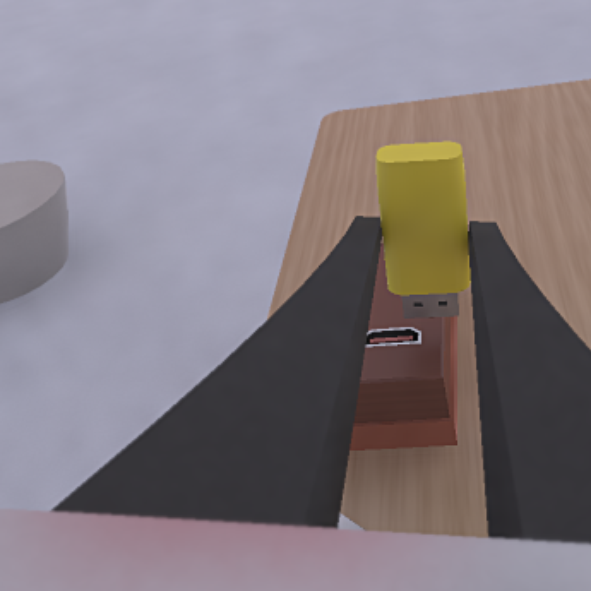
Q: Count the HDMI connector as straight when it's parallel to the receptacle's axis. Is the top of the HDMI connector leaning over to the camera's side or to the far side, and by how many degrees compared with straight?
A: To the far side, 2 degrees.

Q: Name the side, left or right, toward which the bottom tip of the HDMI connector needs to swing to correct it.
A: right

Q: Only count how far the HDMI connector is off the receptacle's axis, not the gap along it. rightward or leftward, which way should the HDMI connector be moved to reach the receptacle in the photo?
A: leftward

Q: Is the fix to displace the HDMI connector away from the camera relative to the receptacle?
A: Yes
